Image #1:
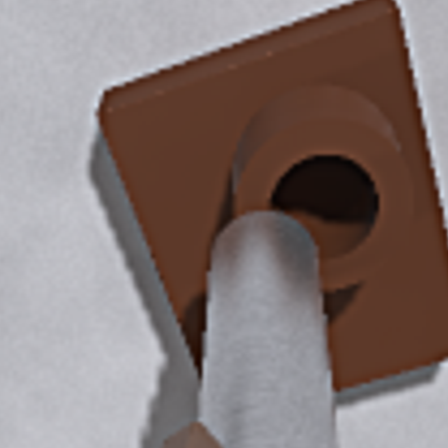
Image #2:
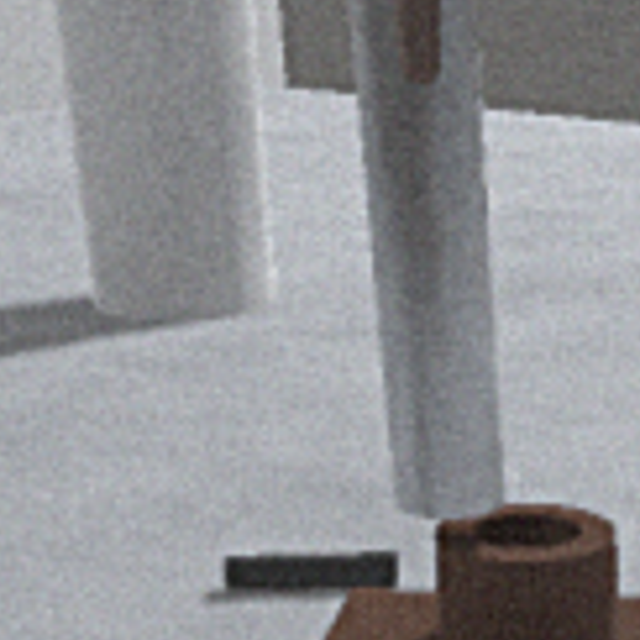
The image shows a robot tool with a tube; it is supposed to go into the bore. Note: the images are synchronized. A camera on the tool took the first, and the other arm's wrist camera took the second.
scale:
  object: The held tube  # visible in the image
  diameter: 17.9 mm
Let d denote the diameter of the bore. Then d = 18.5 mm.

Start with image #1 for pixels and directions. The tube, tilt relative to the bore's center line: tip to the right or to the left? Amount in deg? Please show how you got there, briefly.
Tip at (264,262)
50 mm back along its center line: (267,429)
If it were straight, that would be at (276,424)
The difference has a component of 10.0 px to the left
At about 7.75 px/mm, that's 10.0 / 7.75 = 1.3 mm
Its tail end leans asin(1.3 / 50) = 1° that way, so its tip points to the right
=> 1 degree right
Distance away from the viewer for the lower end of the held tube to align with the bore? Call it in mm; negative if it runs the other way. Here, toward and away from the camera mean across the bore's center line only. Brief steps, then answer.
Image #1: tip at (264,262), bore at (323,208)
Image #2: tip at (450,501), bore at (526,530)
Let g be the gap along the axis, d the offset away from image #1's camera, and s the offset to the right in image #1
s ≈ -11.1 mm
In image #1 it looks 6.1 mm out along the axis: 0.37 g + 0.92 d + 0.08 s = 6.1
In image #2 it looks 4.8 mm out along the axis: 0.95 g - 0.31 d - 0.08 s = 4.8
Solving: g = 5.8 mm, d = 5.3 mm
=> -5.3
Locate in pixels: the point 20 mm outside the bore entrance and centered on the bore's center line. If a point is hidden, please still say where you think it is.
(334,258)
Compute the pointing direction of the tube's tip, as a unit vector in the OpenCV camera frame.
[0.03, -0.61, 0.79]
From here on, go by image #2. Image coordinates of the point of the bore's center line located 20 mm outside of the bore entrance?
(523,410)
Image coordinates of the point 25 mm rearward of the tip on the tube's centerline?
(438,345)
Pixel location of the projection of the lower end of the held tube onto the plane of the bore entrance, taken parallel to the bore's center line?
(452,535)
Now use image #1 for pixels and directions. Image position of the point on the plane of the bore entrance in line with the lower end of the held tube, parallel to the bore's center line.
(262,248)
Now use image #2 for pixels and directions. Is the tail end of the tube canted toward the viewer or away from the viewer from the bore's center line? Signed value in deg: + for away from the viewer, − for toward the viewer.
0
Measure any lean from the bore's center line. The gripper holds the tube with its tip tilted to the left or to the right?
The tip is tilted to the right.
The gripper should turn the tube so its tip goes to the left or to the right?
So the tip goes to the left.
